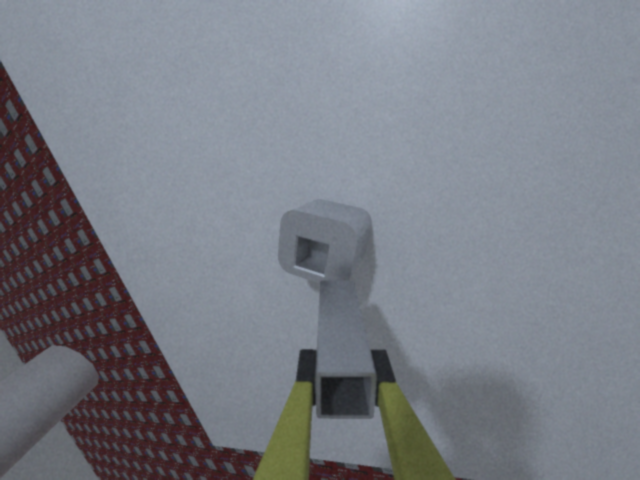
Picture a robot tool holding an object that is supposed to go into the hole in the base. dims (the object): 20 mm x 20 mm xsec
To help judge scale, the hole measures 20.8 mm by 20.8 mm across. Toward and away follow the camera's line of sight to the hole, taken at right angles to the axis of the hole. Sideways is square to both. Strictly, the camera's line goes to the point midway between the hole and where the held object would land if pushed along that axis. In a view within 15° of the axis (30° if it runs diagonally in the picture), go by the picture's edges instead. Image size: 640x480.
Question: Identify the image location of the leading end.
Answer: [337, 295]
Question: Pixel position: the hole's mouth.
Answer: [310, 256]
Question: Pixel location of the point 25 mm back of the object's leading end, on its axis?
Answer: [339, 321]
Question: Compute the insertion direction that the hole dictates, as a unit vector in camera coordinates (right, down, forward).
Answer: [0.38, -0.30, 0.88]
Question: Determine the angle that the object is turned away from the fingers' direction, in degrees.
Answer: 0.0
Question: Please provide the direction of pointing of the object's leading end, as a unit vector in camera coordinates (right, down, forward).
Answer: [0.02, -0.29, 0.96]
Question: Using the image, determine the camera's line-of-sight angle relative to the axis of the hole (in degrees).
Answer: 32.6
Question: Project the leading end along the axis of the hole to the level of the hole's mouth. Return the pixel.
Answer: [343, 286]
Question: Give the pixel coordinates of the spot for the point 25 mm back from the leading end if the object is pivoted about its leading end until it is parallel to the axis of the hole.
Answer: [321, 320]
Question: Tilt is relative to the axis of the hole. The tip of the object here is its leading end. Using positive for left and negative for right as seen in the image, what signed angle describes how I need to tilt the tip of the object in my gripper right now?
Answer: -15.7°
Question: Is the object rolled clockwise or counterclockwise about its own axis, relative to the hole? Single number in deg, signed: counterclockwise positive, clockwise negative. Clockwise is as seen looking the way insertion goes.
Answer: 9.1
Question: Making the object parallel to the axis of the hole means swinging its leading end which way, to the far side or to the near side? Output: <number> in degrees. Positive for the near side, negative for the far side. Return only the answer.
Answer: 14.1
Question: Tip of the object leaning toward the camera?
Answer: No
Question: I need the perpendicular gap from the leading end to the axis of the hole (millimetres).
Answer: 28.0
